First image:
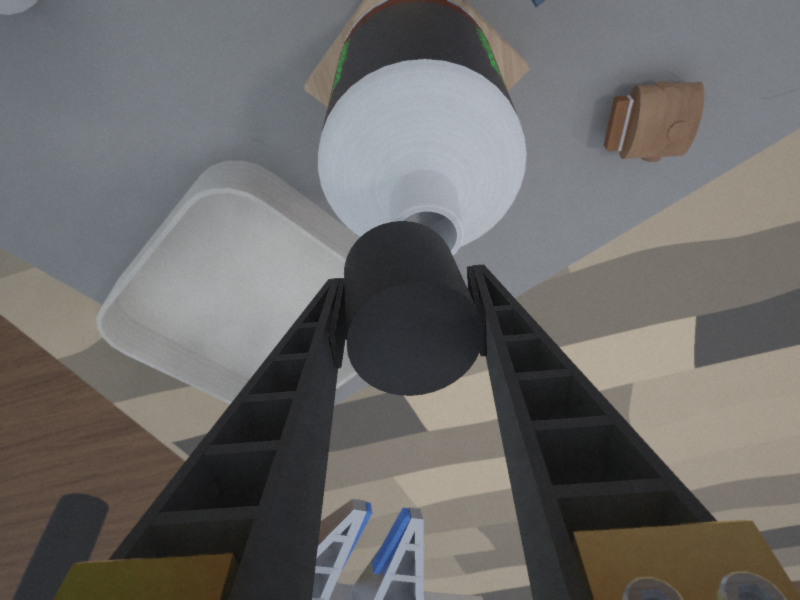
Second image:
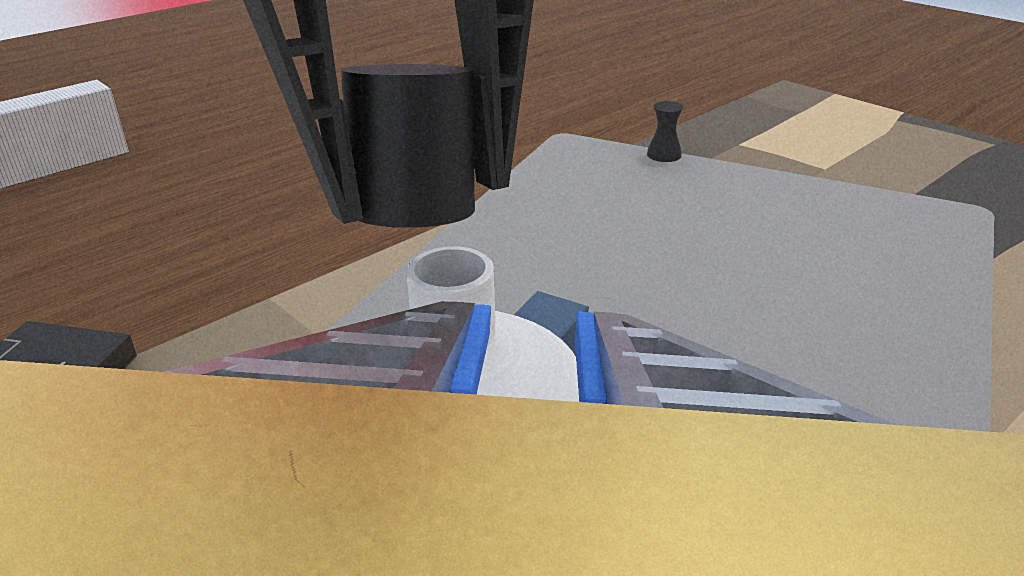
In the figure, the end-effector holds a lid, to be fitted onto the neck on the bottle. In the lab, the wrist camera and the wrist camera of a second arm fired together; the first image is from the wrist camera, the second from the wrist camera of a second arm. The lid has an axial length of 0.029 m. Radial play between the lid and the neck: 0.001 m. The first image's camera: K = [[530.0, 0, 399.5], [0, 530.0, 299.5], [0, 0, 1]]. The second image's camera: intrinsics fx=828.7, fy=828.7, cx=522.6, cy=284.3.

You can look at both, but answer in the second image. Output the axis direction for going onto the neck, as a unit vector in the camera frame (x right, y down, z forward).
[0.01, 0.84, 0.54]
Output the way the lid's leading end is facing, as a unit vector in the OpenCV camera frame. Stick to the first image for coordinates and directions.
[-0.11, -0.50, 0.86]
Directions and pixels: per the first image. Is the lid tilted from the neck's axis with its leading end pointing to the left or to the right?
Left
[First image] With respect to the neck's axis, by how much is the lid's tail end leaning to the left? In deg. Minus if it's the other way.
-7
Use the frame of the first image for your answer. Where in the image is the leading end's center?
[399, 272]
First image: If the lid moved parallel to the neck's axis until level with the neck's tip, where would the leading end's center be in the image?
[399, 235]
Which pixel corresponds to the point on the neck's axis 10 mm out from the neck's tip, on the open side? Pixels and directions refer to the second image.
[447, 227]
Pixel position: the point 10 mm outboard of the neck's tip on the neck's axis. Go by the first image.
[427, 261]
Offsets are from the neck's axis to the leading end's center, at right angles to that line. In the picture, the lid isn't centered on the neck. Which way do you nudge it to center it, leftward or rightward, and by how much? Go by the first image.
Rightward, 7.0 mm
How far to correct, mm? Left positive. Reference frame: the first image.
-7.0 mm
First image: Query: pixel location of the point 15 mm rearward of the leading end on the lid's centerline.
[406, 304]
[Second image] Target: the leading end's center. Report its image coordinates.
[412, 211]
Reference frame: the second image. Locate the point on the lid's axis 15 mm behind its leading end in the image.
[410, 140]
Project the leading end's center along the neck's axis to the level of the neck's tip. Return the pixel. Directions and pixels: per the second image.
[418, 272]
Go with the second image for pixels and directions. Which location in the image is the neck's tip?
[449, 267]
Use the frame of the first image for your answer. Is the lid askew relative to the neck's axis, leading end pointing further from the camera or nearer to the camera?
Further
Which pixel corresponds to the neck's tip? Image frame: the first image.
[426, 237]
